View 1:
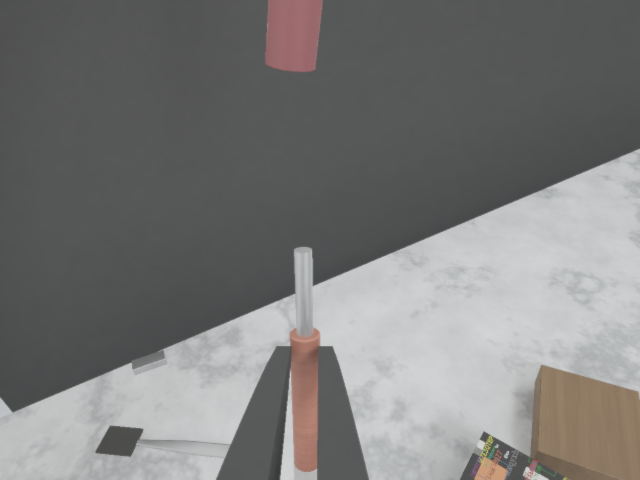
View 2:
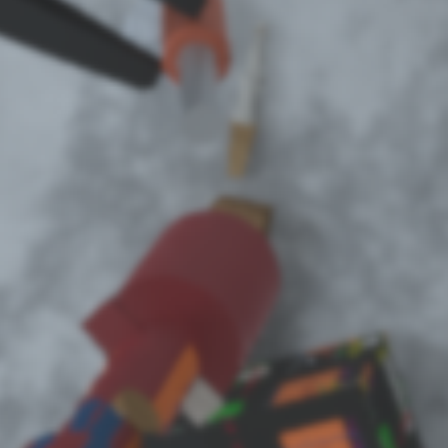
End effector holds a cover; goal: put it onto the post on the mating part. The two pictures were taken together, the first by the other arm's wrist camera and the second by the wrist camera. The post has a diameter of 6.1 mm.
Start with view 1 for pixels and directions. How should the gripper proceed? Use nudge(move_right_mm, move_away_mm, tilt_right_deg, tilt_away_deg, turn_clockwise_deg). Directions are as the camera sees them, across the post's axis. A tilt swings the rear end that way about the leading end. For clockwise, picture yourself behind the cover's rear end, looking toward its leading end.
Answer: nudge(2.6, 1.3, -7, 15, 0)

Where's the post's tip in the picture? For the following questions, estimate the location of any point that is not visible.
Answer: [303, 249]

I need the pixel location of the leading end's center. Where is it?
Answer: [290, 66]

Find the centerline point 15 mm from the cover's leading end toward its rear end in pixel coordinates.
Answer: [294, 9]

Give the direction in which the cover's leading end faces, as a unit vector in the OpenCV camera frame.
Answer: [-0.12, 0.84, 0.53]

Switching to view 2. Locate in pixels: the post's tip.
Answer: [202, 125]

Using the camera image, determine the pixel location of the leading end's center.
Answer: [216, 271]

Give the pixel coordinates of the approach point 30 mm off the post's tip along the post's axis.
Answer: [208, 203]

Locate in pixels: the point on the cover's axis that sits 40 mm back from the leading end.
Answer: [108, 440]

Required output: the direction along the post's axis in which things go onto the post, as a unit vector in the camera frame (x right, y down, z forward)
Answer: [0.04, -0.26, 0.96]

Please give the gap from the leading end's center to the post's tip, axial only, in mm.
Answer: 57.6 mm

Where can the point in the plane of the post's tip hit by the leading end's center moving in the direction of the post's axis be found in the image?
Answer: [202, 105]

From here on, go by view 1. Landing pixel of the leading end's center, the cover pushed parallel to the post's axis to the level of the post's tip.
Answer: [295, 251]
